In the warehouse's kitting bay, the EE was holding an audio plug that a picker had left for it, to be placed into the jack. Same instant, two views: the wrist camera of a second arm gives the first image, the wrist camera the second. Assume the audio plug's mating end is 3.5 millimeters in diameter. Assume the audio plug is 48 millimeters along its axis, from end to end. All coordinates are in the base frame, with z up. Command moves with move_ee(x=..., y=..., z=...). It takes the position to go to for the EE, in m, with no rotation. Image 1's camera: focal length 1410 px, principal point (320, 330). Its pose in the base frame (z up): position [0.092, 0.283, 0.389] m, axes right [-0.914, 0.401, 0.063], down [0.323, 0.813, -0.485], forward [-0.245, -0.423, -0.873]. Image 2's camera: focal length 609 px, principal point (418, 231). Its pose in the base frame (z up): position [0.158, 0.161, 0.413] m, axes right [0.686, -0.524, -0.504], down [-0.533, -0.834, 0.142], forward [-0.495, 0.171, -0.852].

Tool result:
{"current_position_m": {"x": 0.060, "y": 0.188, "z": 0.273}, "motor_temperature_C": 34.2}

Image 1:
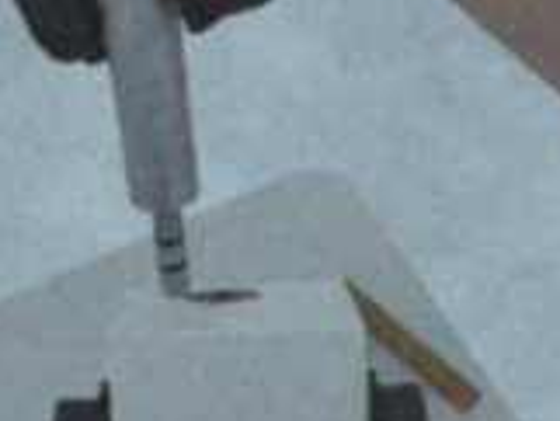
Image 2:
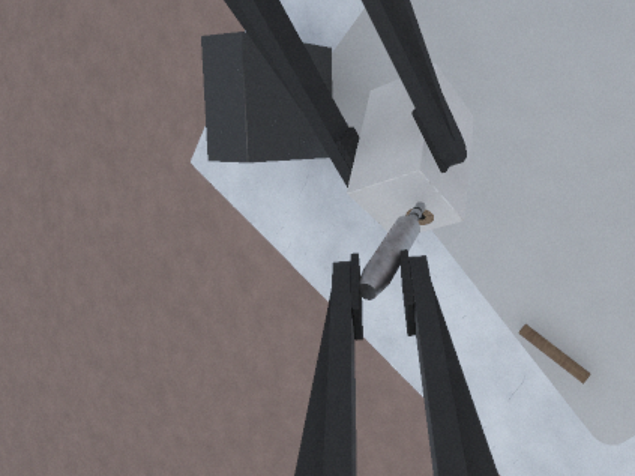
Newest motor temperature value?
34.2 C
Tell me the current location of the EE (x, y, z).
{"x": 0.060, "y": 0.188, "z": 0.273}
